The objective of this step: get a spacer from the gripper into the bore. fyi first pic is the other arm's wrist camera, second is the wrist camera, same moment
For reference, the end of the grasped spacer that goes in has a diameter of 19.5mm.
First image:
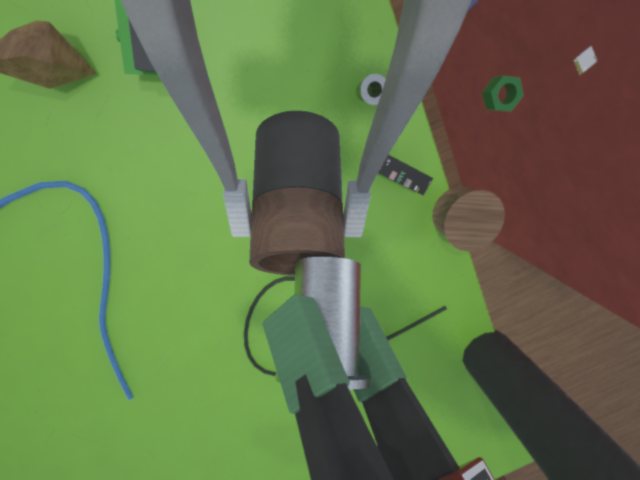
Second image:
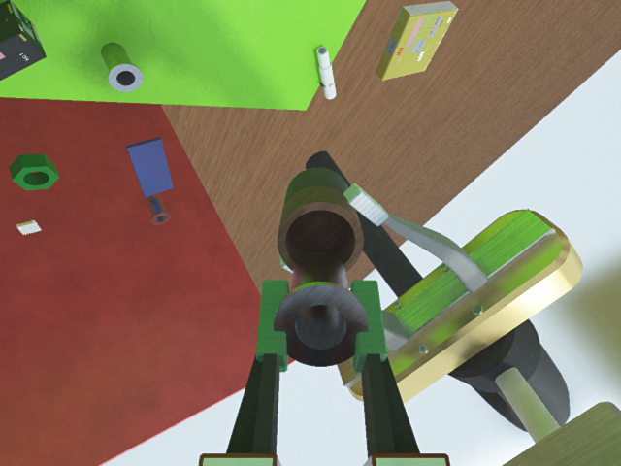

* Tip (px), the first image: (328, 264)
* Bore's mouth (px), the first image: (297, 264)
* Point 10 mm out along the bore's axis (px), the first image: (297, 295)
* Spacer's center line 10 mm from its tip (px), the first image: (327, 297)
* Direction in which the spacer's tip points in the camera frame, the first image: [0.05, -0.96, 0.26]
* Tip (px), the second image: (319, 276)
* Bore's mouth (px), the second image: (320, 242)
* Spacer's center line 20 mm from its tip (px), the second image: (320, 304)
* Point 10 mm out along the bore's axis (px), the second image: (321, 255)
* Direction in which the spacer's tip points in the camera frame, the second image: [0.01, -0.32, 0.95]
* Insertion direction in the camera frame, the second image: [0.00, -0.41, 0.91]
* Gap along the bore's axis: 2.3 mm
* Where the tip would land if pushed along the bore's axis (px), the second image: (319, 273)
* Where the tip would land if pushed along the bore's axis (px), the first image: (328, 256)
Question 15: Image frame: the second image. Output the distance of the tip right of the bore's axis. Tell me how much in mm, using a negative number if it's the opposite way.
-1.0
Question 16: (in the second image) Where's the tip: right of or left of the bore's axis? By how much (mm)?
1.0 mm left
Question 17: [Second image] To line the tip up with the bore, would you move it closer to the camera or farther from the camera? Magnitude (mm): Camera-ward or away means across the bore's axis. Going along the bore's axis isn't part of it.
12.5 mm closer
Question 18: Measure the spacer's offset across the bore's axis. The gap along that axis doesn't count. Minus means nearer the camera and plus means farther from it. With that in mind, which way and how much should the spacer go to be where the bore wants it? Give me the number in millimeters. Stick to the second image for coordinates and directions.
-12.5 mm
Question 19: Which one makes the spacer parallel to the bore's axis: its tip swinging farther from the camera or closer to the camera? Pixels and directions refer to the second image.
Closer
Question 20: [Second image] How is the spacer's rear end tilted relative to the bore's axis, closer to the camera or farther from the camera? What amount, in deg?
5.6° closer
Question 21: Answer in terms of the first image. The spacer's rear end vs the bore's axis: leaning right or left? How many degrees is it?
3.9° left
